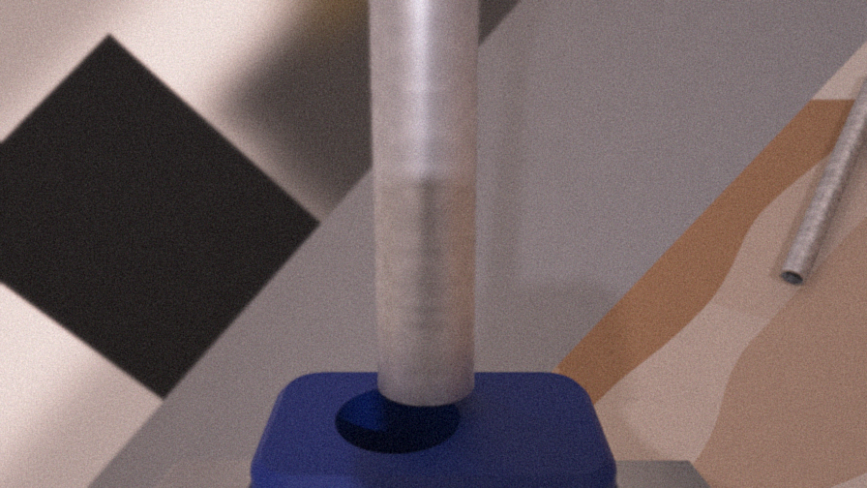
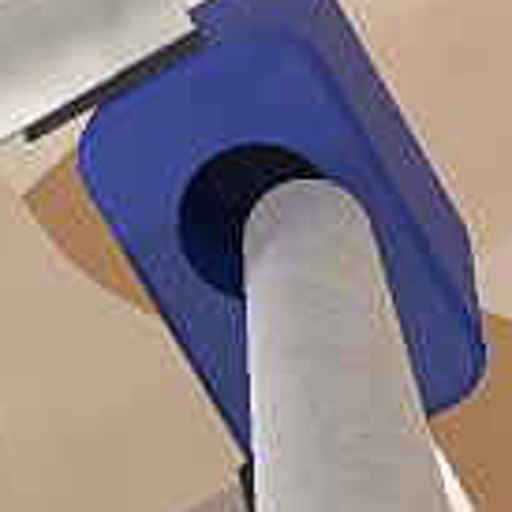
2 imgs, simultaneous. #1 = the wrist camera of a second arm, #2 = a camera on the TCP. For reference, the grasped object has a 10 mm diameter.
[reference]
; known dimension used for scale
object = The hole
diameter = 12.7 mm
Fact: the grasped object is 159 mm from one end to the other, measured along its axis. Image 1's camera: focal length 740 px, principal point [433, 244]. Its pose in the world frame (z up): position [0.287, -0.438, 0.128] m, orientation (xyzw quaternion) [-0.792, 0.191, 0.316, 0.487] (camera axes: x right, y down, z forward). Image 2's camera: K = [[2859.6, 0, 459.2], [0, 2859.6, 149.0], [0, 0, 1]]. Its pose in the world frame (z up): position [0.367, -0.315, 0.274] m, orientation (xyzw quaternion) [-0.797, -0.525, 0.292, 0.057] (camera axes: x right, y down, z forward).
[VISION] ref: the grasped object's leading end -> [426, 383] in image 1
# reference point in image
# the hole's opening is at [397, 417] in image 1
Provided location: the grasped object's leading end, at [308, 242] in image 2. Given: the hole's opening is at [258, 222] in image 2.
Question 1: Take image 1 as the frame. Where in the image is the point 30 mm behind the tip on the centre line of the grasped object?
[424, 89]

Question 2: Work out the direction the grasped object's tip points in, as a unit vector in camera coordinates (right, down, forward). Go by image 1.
[0.00, 0.97, 0.25]

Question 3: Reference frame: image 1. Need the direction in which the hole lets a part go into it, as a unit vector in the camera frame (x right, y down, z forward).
[0.00, 0.95, 0.31]

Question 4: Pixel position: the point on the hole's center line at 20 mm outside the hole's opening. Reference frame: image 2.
[246, 283]

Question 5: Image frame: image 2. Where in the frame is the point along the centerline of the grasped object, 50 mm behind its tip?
[334, 400]

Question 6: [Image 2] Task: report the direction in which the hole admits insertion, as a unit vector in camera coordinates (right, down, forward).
[-0.03, -0.19, 0.98]

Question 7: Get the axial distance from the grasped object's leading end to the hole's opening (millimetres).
2.3 mm

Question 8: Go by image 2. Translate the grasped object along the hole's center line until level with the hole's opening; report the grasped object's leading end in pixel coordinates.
[308, 235]

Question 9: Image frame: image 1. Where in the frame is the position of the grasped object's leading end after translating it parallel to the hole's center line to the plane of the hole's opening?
[426, 402]

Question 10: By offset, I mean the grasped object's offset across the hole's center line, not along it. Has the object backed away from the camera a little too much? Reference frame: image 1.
Yes

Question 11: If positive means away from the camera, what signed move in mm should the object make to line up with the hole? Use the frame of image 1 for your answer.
-2.8 mm

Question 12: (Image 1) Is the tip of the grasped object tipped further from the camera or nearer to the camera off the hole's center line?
Nearer
